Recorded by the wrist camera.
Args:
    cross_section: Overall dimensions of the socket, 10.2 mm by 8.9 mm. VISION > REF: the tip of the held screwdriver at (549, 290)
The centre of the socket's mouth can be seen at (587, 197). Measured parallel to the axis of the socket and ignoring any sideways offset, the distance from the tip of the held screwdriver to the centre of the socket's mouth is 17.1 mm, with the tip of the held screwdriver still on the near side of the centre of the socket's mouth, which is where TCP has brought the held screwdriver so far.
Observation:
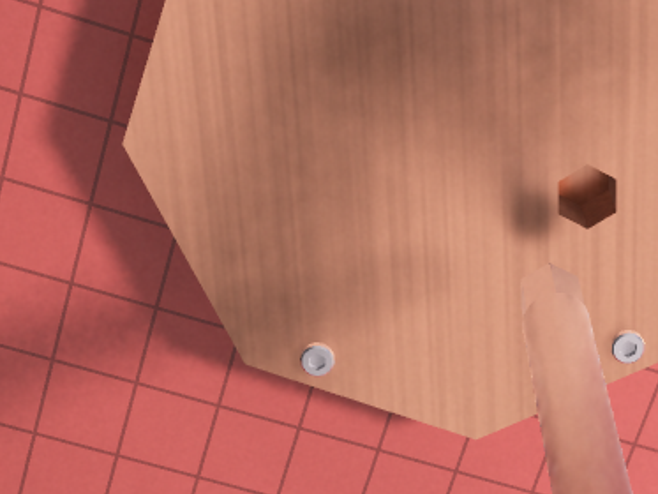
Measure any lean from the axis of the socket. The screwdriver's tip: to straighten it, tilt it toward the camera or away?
Away, by 6°.
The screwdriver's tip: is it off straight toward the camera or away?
Toward, by 6°.
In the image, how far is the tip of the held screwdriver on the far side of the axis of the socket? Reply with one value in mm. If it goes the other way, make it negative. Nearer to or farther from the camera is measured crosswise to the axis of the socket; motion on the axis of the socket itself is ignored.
+6
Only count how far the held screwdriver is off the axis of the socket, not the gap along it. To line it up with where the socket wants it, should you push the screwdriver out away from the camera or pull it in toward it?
Pull in
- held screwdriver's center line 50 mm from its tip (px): (588, 474)
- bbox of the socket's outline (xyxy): [558, 165, 616, 227]
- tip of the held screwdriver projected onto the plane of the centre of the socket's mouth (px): (540, 251)
